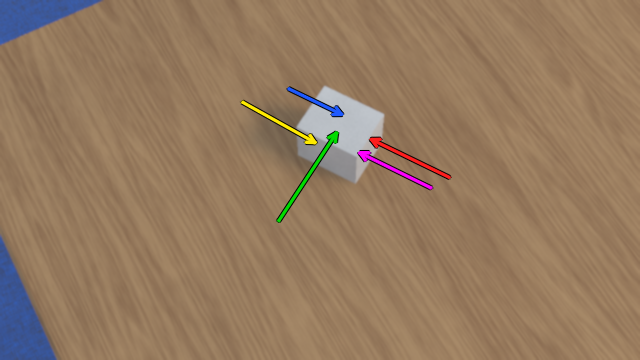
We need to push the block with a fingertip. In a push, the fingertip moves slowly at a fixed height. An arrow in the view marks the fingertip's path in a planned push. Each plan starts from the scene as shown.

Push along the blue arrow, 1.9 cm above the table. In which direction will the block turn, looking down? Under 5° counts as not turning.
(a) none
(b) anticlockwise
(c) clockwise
c

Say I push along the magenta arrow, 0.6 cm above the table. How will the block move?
It slides along with almost no turn.
